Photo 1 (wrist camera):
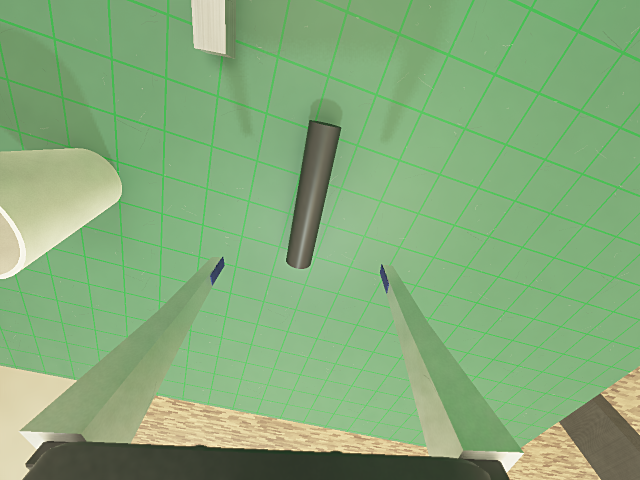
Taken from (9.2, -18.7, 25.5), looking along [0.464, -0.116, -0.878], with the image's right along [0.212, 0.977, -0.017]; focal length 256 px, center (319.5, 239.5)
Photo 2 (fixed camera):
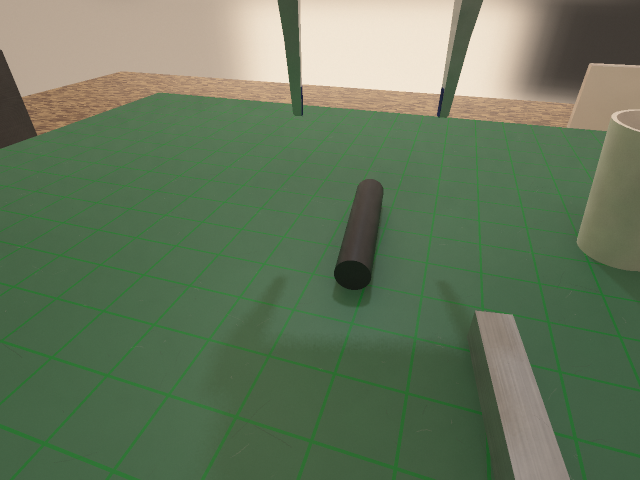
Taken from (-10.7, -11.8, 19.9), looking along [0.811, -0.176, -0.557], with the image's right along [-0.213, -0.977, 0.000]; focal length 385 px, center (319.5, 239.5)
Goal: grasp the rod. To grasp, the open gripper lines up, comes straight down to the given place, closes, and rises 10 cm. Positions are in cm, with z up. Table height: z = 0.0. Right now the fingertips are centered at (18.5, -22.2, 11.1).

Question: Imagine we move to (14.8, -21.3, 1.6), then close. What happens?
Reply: It's held firmly, and lifts cleanly.
